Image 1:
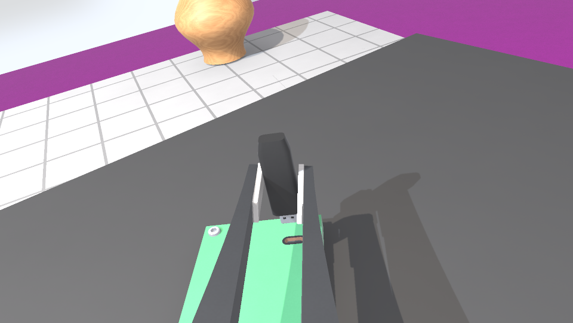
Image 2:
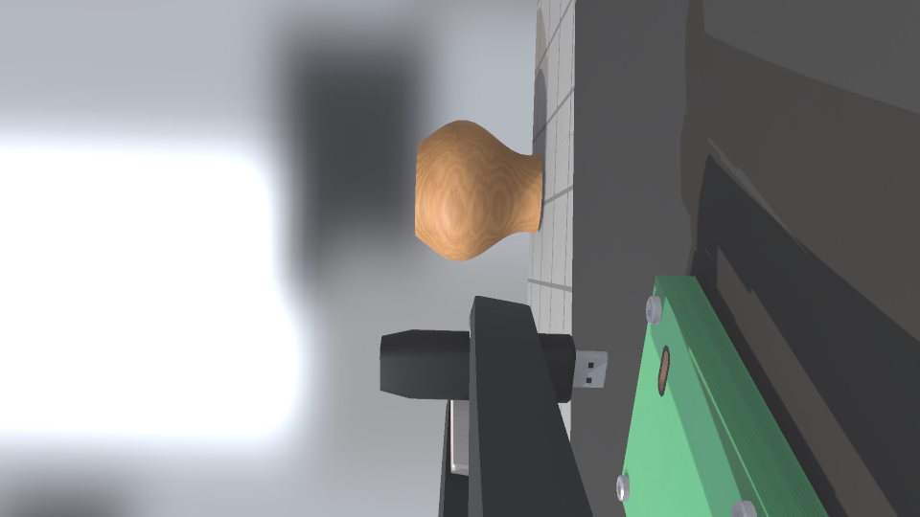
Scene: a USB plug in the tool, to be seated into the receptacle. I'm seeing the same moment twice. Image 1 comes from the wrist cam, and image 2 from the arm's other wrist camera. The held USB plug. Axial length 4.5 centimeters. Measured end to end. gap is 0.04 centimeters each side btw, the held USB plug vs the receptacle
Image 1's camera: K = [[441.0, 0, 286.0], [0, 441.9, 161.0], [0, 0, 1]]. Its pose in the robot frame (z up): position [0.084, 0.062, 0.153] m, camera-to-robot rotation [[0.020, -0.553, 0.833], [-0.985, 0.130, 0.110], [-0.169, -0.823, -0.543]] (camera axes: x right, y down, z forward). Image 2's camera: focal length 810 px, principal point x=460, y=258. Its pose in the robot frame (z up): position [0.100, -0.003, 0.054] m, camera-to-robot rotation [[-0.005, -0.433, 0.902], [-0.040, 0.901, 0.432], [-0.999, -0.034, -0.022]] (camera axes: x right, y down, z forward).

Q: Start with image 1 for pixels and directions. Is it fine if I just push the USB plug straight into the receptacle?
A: Yes. It's lined up and straight, so push it straight in.
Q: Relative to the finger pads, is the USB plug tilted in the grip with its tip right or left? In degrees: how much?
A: right, 10.2 degrees
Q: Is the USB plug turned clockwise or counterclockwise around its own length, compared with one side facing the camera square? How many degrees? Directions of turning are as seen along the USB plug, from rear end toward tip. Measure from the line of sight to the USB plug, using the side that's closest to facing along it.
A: clockwise, 10.4 degrees
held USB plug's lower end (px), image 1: x=289, y=221
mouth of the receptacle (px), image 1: x=293, y=239
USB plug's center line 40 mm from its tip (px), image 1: x=273, y=148
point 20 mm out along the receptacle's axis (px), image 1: x=286, y=207
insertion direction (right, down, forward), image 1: [0.17, 0.82, 0.54]
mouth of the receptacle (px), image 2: x=663, y=371
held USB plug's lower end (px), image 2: x=605, y=369
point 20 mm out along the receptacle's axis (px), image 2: x=565, y=368
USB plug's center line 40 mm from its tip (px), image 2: x=406, y=363
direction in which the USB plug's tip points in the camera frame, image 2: [1.00, 0.03, 0.02]
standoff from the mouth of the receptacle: 12 mm
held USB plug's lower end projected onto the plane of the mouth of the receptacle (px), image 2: x=664, y=371
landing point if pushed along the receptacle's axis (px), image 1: x=293, y=240
